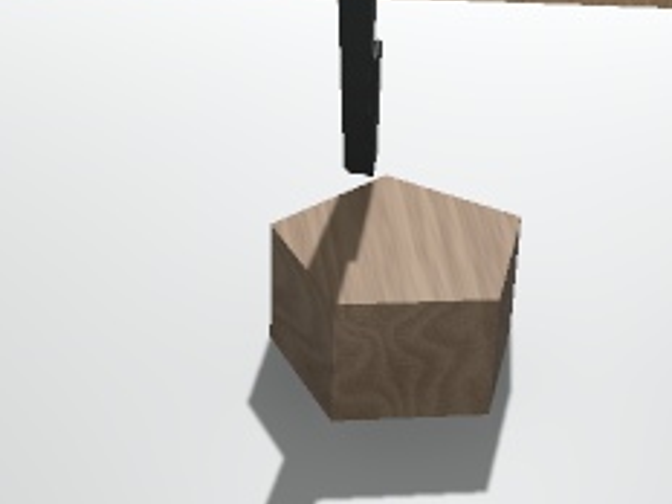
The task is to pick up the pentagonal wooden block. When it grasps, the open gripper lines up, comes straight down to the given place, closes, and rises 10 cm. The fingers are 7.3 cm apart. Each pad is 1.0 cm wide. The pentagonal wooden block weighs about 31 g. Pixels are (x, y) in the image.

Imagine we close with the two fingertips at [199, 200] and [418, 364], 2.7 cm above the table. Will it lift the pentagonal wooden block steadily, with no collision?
No.
